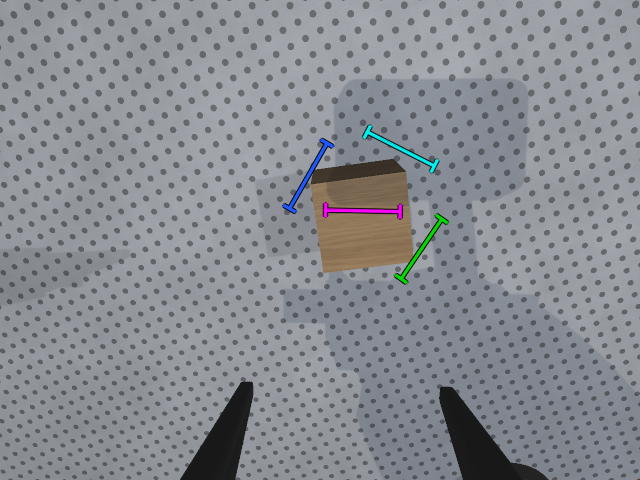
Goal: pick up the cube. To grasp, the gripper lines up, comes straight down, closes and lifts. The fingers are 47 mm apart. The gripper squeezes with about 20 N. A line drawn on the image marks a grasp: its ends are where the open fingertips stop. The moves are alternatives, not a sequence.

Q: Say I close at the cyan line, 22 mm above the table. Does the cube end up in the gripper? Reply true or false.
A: false

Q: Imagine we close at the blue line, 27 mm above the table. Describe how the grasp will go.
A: It slips out as the fingers close.
